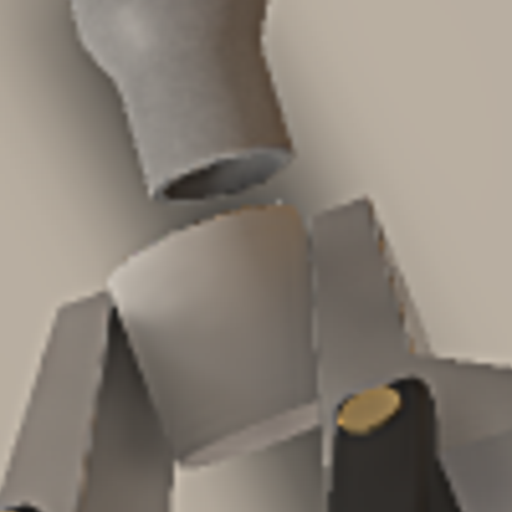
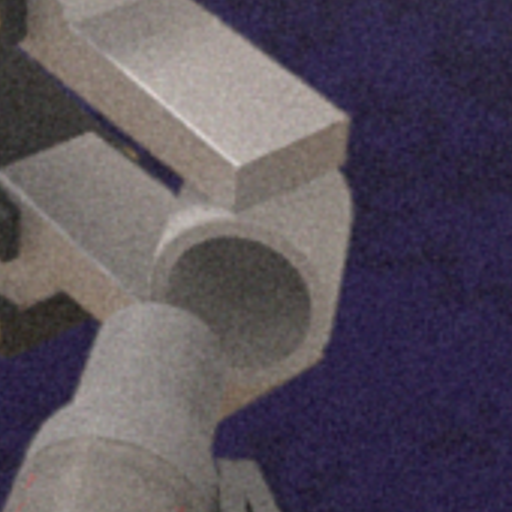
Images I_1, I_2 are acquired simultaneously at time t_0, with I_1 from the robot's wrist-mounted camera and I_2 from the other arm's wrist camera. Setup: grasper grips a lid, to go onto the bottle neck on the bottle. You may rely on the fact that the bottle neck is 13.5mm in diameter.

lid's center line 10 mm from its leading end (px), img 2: (254, 247)
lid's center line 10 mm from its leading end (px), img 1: (241, 344)
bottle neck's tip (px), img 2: (162, 357)

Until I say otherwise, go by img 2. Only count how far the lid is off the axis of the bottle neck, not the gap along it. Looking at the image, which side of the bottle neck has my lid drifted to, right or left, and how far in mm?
Right, 5.9 mm
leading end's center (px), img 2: (238, 303)
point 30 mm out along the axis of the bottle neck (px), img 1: (320, 500)
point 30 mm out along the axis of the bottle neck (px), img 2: (216, 178)
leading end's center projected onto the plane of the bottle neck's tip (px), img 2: (231, 328)
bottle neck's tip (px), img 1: (223, 177)
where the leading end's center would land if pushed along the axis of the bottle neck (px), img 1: (191, 209)
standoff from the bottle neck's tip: 3.7 mm

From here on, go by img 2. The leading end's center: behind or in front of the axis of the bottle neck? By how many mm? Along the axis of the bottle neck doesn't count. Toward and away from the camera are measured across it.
6.1 mm in front

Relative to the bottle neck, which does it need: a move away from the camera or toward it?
away

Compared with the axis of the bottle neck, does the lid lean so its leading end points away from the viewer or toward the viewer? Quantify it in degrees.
5° toward

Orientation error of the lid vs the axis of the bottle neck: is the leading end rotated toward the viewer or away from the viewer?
toward
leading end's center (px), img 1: (202, 246)

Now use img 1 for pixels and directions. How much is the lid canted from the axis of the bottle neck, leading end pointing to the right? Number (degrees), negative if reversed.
-5

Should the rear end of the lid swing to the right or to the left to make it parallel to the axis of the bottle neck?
left

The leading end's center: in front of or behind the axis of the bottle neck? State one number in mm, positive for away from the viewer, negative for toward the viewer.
7.6

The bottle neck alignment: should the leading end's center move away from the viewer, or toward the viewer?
toward
